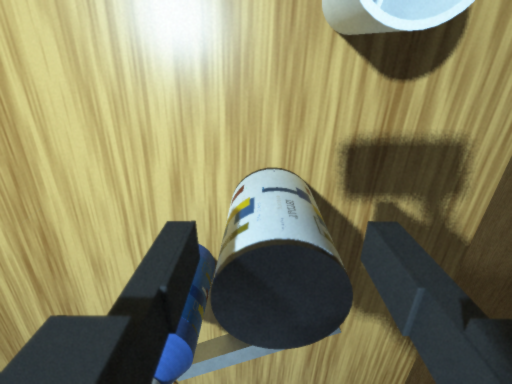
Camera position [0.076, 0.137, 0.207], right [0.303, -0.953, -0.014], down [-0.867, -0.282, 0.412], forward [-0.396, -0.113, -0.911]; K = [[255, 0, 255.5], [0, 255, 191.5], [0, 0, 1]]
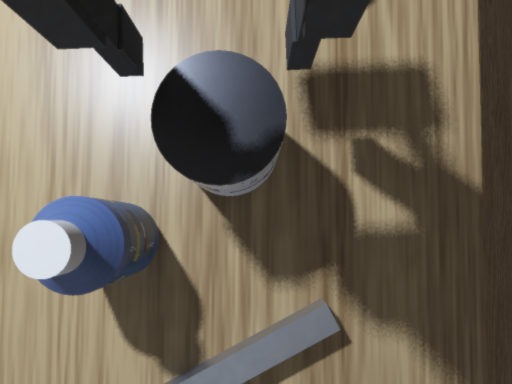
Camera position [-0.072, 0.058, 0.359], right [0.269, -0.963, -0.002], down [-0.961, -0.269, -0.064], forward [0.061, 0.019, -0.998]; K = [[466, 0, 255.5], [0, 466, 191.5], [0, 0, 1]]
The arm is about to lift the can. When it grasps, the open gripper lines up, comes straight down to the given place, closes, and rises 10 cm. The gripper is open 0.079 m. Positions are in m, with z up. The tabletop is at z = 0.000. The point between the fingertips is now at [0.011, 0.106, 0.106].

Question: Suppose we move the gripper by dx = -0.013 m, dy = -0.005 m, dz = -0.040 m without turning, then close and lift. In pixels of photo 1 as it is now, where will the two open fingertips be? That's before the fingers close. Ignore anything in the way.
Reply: [215, 222] and [338, 222]

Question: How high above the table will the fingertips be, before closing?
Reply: 0.066 m

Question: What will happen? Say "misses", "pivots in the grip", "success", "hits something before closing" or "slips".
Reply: success

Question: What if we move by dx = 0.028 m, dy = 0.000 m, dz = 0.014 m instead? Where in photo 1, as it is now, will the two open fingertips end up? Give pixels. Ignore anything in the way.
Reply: [205, 204] and [410, 204]

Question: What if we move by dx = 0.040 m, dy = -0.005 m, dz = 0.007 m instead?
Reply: [228, 174] and [429, 174]

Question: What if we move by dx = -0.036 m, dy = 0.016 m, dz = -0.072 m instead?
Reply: [188, 217] and [288, 217]

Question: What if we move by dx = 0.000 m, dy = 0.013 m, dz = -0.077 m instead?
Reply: [203, 175] and [309, 175]

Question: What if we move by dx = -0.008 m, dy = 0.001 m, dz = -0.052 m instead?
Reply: [211, 204] and [328, 204]

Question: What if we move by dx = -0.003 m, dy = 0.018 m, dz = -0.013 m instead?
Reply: [169, 220] and [320, 221]

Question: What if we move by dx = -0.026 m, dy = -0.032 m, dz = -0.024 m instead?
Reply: [248, 264] and [376, 264]

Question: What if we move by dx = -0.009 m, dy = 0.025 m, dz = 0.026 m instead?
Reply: [116, 280] and [319, 282]
